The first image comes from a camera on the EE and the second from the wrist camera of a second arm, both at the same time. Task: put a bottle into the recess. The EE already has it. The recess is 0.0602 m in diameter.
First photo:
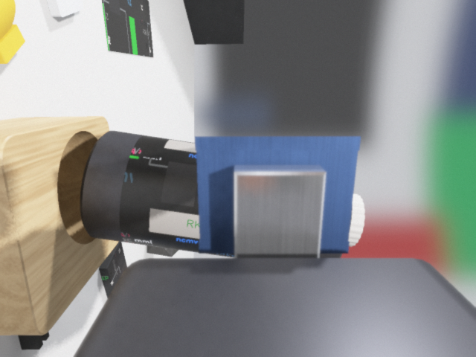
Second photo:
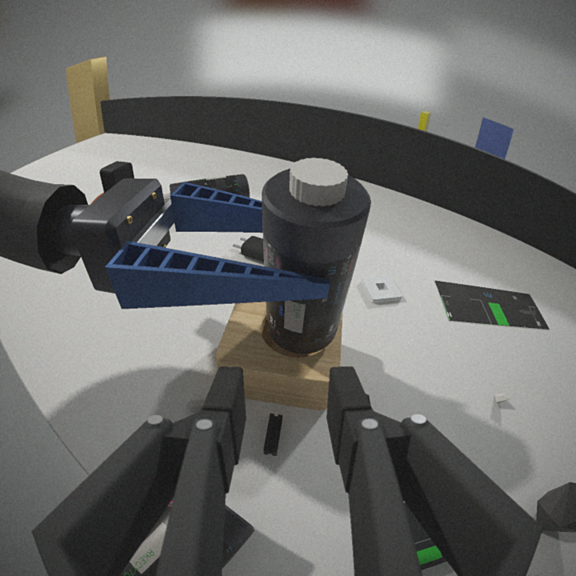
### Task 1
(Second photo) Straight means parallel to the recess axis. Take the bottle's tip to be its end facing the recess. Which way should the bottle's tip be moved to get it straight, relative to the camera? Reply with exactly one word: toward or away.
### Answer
toward
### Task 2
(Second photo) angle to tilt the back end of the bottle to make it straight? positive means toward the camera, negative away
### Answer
-10°
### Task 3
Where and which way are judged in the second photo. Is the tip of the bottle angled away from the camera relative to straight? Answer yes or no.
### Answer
yes
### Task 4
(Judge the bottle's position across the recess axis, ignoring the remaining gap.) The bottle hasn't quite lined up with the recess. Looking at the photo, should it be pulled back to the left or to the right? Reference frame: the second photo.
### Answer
It should be pulled back to the left.
